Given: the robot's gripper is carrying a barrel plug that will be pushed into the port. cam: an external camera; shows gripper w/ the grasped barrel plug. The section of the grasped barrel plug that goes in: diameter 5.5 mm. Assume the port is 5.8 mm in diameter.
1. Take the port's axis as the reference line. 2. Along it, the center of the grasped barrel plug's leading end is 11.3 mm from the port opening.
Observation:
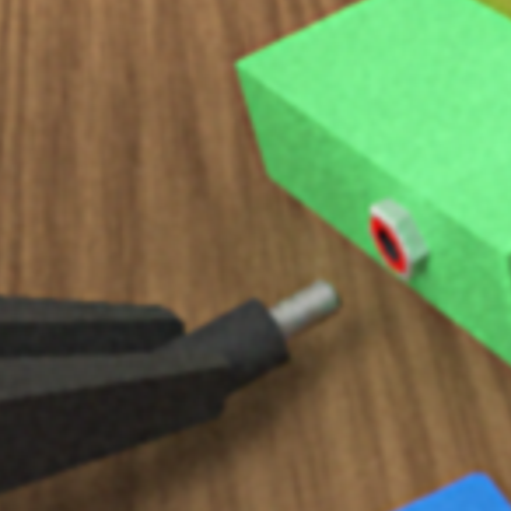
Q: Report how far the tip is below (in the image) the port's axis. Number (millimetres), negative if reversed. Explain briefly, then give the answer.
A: Tip at x=334, y=294, port at x=388, y=245
Gap along the axis ≈ 11.3 mm
Pushed straight in, it lands at x=397, y=259
Its miss has a component of 16.6 px toward the bottom of the picture
Scale that way ≈ 6.7 px/mm
Offset = 16.6 / 6.7 = 2.5 mm
Final answer: 2.5
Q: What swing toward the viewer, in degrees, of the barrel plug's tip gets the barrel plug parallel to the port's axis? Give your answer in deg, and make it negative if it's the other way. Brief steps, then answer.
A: Tip at x=334, y=294
10 mm back along its center line: x=275, y=326
If it were straight, that would be at x=275, y=326
The difference has a component of 0.0 px away from the viewer
At about 1.87 px/mm, that's 0.0 / 1.87 = 0.0 mm
Its back end leans asin(0.0 / 10) = 0° that way
Final answer: 0
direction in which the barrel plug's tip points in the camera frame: [0.80, -0.43, 0.43]
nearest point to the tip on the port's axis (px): x=324, y=280
